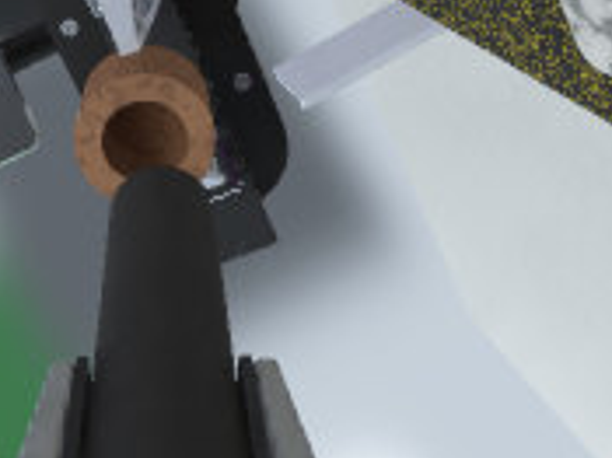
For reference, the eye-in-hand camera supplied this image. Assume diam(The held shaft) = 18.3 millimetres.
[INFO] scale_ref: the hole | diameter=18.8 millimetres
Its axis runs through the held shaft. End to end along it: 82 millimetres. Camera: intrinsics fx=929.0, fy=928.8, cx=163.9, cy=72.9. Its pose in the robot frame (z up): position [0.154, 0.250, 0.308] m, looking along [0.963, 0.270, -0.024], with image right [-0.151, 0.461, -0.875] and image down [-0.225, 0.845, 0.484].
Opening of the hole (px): (144, 142)
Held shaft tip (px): (161, 213)
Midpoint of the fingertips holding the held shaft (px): (164, 409)
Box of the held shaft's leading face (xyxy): [110, 165, 213, 259]
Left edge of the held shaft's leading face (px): (110, 212)
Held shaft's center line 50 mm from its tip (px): (164, 384)
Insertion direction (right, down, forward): [-0.01, -0.29, 0.96]
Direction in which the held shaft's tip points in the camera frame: [-0.01, -0.29, 0.96]
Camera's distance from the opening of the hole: 20.0 cm
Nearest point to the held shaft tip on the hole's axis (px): (142, 214)
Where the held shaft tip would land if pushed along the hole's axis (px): (160, 140)

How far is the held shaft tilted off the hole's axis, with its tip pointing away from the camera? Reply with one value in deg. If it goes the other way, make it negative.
0

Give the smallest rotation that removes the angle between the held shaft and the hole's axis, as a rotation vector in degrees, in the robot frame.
[0, 0, 0]

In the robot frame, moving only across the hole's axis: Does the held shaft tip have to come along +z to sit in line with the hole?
Yes

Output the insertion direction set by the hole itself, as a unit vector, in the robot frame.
[0.99, 0.01, -0.15]
